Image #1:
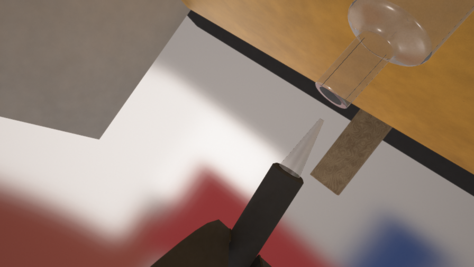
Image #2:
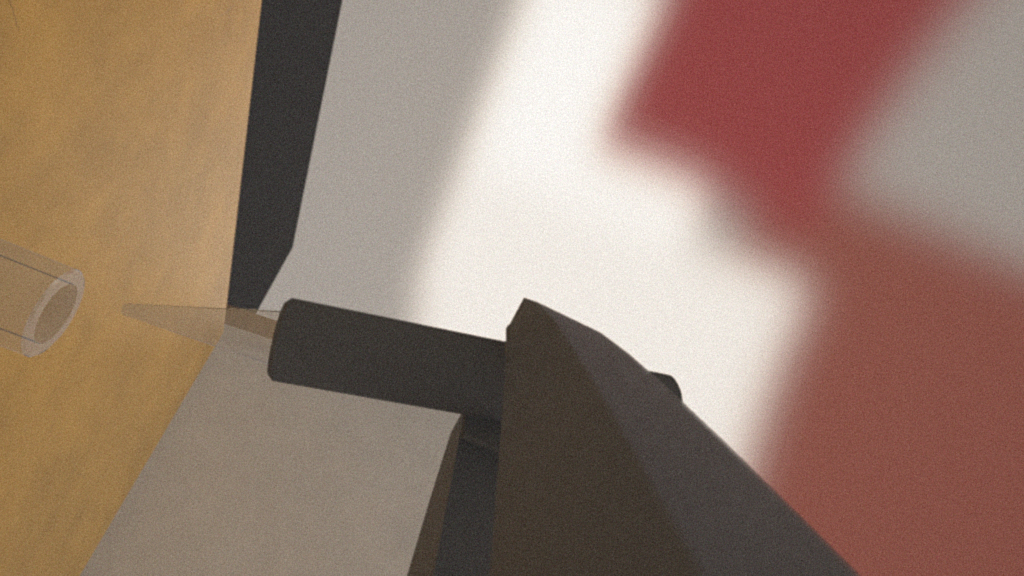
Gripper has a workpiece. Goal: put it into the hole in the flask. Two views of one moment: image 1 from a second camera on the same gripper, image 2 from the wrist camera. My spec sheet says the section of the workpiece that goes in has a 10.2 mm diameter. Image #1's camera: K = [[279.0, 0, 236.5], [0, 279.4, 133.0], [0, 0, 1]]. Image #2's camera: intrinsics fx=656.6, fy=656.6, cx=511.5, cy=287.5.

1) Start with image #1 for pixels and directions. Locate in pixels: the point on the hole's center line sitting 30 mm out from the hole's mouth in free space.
(281, 149)
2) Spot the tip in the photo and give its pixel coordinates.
(321, 119)
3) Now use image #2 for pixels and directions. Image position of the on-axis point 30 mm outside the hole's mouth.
(226, 380)
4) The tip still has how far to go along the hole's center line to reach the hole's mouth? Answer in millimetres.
9 mm
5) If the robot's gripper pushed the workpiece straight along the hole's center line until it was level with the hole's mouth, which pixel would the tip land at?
(70, 287)
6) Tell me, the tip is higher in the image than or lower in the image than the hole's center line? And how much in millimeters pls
higher, 5 mm
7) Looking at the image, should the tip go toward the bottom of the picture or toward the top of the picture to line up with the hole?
down
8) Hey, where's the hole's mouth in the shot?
(56, 313)
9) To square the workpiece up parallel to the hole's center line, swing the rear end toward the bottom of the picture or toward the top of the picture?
down
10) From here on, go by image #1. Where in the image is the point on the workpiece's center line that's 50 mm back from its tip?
(261, 215)
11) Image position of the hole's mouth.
(330, 95)
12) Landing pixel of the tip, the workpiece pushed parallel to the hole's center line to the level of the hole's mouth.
(336, 103)
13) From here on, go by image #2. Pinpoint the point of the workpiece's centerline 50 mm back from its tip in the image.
(404, 362)
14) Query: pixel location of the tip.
(123, 308)
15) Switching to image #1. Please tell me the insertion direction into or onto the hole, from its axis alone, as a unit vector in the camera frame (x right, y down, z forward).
[0.66, -0.75, -0.06]
